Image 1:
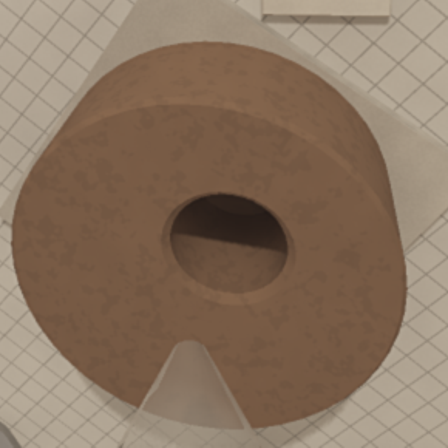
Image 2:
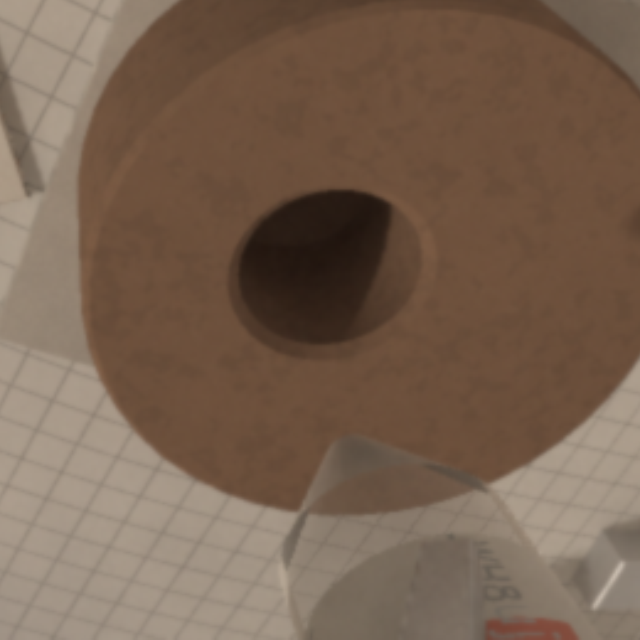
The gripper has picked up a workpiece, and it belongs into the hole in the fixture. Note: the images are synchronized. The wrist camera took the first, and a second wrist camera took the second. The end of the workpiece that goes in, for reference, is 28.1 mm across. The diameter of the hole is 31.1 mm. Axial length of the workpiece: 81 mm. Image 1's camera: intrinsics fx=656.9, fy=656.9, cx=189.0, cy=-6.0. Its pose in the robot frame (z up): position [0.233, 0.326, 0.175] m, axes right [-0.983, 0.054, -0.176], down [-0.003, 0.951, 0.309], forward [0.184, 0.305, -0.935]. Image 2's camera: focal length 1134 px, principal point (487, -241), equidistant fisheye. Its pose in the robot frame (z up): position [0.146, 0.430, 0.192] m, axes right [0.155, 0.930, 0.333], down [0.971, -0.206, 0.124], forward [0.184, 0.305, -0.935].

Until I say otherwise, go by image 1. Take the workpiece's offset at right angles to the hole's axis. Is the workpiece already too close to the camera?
Yes
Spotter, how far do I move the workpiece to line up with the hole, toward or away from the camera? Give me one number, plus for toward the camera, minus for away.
-7 mm
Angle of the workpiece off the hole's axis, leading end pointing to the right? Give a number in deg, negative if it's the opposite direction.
-10.1
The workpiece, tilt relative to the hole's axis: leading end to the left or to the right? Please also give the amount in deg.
10.1° left
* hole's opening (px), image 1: (227, 250)
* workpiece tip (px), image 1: (189, 353)
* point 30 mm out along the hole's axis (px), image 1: (210, 343)
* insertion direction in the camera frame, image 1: [0.18, -0.31, 0.93]
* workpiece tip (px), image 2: (351, 455)
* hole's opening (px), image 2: (334, 276)
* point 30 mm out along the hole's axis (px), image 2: (381, 384)
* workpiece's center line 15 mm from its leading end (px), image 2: (378, 514)
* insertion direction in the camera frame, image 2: [-0.33, -0.12, 0.93]
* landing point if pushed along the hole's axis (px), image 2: (294, 299)
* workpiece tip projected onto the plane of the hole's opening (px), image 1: (217, 225)
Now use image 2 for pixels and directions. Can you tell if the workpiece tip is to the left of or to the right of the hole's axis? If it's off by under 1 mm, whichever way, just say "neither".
left
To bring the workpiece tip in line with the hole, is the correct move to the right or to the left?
right
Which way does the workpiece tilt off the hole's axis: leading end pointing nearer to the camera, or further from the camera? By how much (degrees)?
10.0° further
